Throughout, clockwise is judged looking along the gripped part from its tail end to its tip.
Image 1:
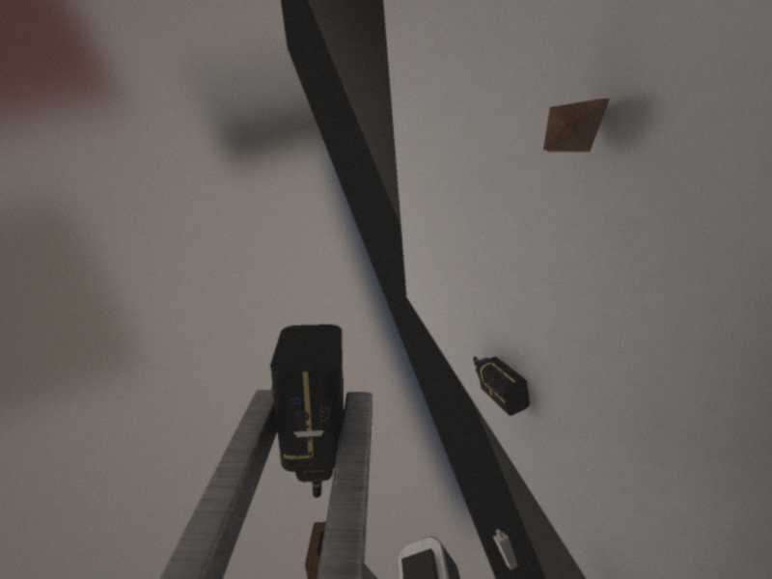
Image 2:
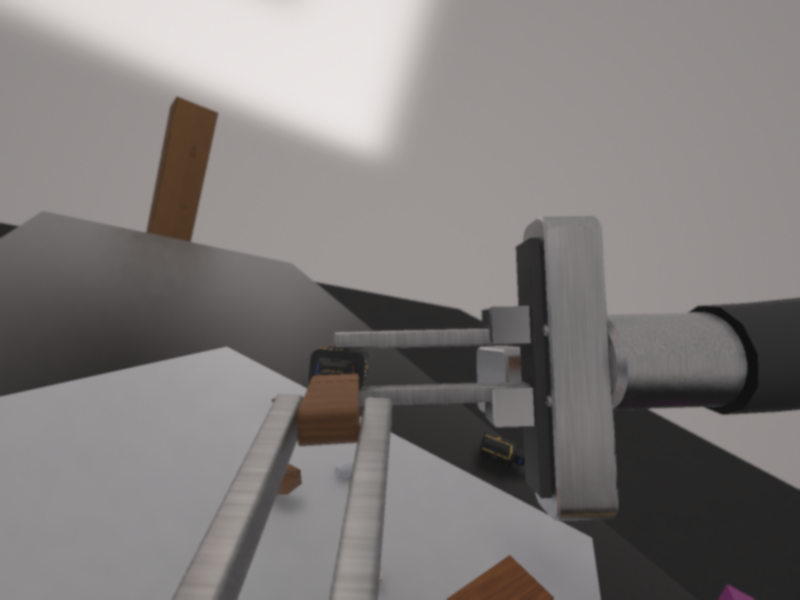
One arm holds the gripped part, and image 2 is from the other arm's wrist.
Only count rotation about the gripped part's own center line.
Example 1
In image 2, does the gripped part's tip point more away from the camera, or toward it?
Toward
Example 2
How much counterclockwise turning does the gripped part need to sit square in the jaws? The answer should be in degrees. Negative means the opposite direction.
-6
